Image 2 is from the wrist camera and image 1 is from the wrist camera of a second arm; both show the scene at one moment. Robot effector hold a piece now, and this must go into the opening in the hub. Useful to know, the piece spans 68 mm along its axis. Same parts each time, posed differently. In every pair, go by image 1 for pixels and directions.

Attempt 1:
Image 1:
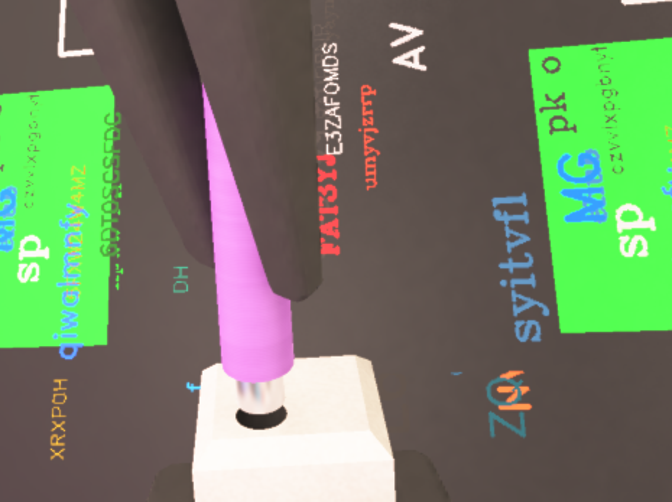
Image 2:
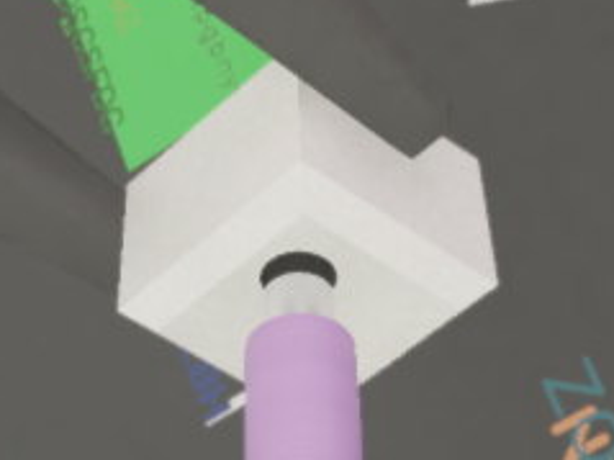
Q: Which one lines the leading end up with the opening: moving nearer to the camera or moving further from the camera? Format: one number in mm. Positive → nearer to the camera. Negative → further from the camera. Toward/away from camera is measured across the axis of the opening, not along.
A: 0.0
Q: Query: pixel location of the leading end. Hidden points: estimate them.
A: [260, 400]

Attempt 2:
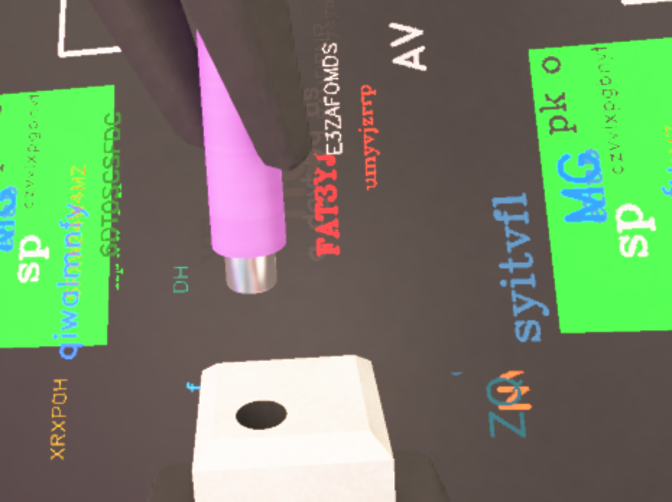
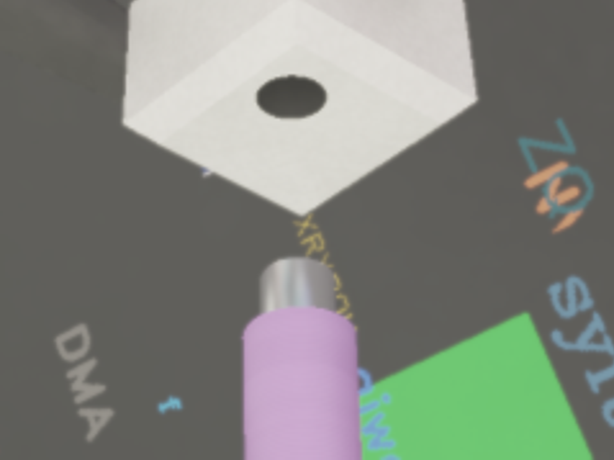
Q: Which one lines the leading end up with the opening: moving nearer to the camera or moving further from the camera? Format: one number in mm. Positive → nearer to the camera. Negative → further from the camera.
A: 0.0
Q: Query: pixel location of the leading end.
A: [252, 282]

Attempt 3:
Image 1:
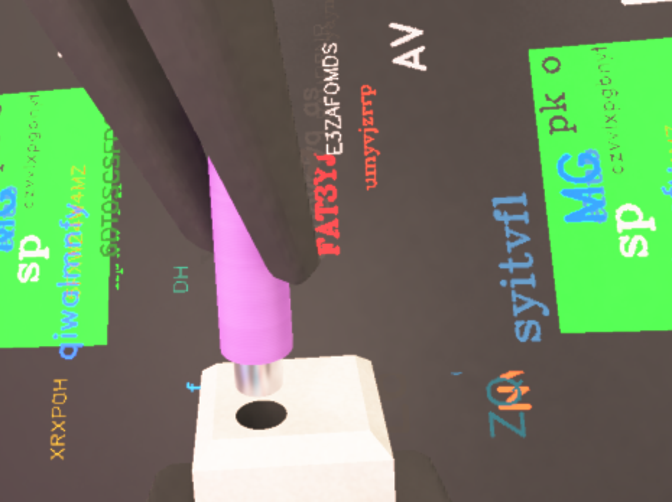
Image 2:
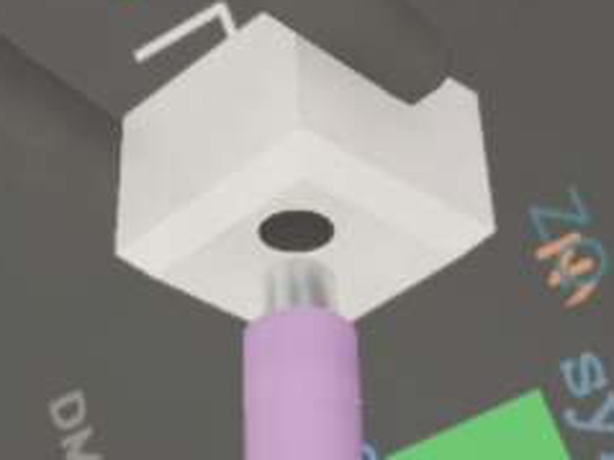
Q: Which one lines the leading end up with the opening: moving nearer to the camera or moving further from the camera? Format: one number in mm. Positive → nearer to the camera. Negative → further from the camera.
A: 0.1
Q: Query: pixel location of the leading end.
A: [259, 384]
